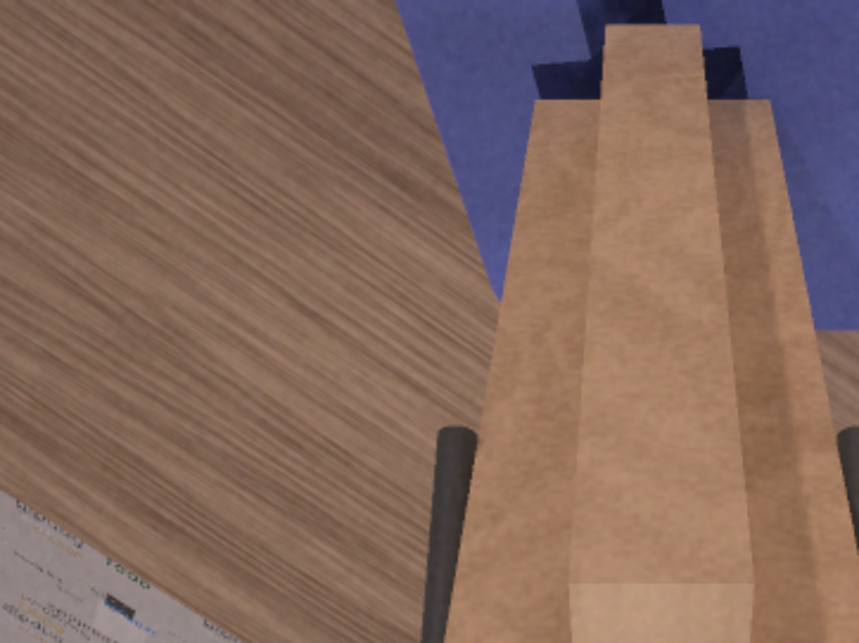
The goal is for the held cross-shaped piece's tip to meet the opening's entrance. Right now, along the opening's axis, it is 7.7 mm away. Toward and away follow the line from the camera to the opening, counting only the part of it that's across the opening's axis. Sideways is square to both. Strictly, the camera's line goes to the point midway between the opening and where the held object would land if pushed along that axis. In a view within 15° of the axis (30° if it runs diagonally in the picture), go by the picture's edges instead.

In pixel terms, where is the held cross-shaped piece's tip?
[652, 142]
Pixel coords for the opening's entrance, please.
[641, 99]
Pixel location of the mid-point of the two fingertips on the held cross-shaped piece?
[656, 477]
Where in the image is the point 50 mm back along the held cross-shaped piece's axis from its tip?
[654, 317]
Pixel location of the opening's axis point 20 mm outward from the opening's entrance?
[591, 158]
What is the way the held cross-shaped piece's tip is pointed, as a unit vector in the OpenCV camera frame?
[0.00, -0.66, 0.75]
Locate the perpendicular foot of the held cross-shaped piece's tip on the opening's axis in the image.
[622, 121]
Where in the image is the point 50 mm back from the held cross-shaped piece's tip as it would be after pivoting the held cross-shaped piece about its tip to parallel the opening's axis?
[509, 323]
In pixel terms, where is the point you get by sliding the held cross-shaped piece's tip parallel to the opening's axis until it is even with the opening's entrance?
[669, 120]
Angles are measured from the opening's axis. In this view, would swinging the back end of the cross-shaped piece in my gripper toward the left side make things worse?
No
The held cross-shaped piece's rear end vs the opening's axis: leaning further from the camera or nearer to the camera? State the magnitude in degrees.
nearer, 15°
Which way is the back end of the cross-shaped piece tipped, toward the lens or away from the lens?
Toward the lens
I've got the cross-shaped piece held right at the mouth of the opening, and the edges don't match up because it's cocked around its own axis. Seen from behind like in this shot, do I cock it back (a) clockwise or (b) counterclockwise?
b
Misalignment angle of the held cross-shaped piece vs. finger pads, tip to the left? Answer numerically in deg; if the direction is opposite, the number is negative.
0
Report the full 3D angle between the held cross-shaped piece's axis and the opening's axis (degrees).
21°
